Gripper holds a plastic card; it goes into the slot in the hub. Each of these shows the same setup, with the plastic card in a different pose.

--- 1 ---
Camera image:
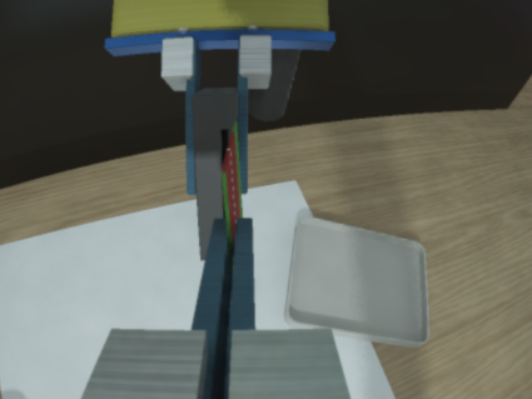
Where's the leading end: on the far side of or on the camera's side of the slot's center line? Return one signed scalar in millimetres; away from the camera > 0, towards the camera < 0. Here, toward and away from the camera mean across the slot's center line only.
-7.0
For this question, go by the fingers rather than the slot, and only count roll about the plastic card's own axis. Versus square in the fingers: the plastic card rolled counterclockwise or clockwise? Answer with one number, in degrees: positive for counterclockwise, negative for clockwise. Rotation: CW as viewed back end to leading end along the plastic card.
+3
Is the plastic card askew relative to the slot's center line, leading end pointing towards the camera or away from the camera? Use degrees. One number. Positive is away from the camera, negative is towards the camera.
0
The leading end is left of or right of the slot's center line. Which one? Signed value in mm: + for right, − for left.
+5.7
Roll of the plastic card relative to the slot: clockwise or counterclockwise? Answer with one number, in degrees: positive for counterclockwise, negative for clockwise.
+3
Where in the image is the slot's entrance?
(226, 188)
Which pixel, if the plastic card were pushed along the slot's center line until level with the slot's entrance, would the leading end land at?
(240, 176)
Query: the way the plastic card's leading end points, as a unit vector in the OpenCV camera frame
[-0.03, -0.44, 0.90]

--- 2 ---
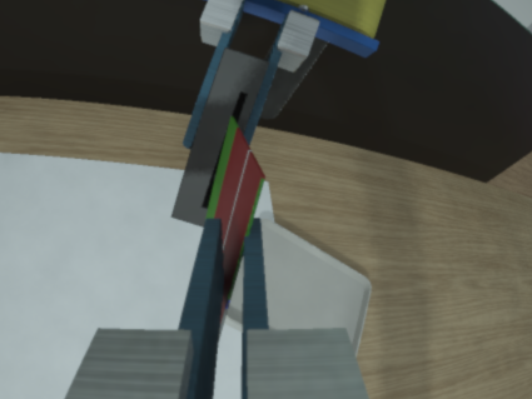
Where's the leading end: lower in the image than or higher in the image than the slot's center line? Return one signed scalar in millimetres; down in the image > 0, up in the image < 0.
+9.3
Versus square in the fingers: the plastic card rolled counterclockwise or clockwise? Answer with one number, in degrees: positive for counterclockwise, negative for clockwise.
-15
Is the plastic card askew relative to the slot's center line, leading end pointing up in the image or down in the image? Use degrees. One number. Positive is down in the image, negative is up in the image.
-3
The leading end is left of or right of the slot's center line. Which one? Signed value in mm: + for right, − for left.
-2.9
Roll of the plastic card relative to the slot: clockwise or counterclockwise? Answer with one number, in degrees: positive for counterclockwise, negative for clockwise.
+4
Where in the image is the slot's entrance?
(223, 152)
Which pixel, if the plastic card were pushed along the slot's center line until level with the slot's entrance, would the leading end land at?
(217, 172)
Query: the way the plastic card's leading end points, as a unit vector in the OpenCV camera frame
[-0.15, -0.48, 0.86]

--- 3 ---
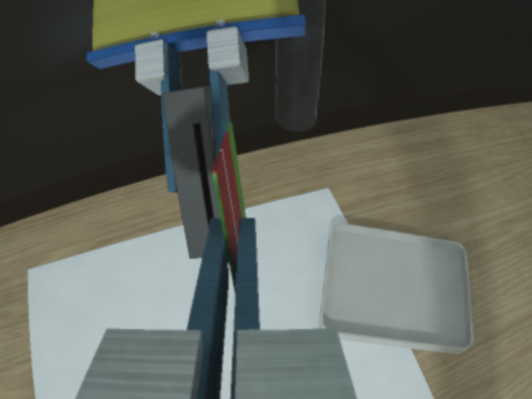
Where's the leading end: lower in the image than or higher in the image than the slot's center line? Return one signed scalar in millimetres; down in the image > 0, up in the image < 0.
-2.3
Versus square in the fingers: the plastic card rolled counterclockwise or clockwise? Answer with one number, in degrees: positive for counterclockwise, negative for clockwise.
+8
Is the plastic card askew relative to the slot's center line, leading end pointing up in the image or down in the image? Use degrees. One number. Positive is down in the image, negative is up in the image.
-3
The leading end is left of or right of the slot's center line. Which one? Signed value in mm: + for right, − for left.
+17.0
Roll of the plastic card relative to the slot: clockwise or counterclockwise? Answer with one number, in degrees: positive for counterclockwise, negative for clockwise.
+1
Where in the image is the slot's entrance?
(205, 183)
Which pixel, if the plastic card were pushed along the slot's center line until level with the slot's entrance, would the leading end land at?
(240, 178)
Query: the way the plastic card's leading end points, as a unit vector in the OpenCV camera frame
[-0.03, -0.44, 0.90]

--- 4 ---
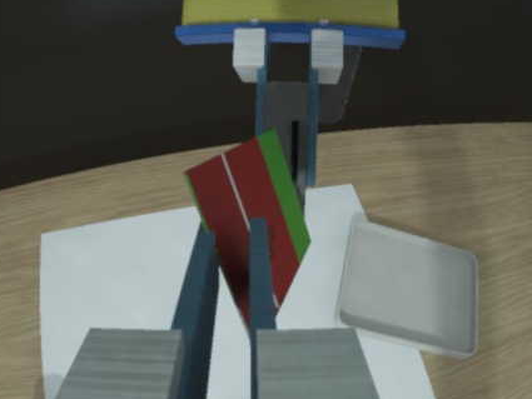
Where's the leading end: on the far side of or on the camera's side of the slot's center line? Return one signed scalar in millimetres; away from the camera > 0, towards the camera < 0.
0.0
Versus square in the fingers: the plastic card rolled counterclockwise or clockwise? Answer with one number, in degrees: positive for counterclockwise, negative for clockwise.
+20
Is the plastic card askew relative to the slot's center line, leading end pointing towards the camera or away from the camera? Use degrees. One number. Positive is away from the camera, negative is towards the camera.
0
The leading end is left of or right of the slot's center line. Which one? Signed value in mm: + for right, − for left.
0.0
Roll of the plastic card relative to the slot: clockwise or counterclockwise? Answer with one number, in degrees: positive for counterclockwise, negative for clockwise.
+20
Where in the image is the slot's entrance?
(293, 180)
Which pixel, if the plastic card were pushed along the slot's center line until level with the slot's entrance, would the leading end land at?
(293, 180)
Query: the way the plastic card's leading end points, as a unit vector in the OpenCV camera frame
[0.28, -0.40, 0.87]

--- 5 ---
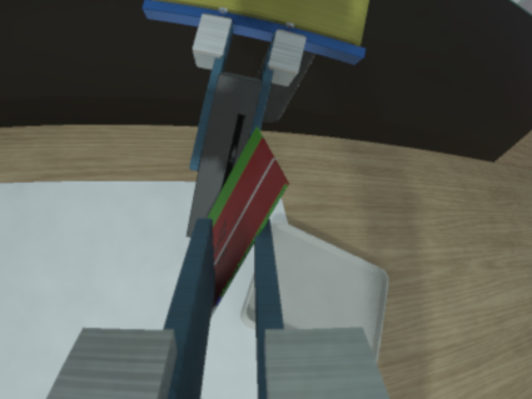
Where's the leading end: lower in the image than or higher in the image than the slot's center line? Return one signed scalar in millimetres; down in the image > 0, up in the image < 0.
+0.5
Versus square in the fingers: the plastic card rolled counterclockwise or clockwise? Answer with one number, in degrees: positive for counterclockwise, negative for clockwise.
-29
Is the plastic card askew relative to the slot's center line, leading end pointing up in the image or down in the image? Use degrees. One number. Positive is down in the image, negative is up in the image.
-1
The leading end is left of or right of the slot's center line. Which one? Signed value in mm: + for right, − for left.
+0.5
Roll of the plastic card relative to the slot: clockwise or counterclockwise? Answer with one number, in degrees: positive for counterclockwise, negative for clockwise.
-15
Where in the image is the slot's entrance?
(228, 171)
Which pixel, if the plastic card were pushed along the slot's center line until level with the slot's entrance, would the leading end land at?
(229, 172)
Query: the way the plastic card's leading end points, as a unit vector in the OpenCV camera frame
[-0.09, -0.45, 0.89]
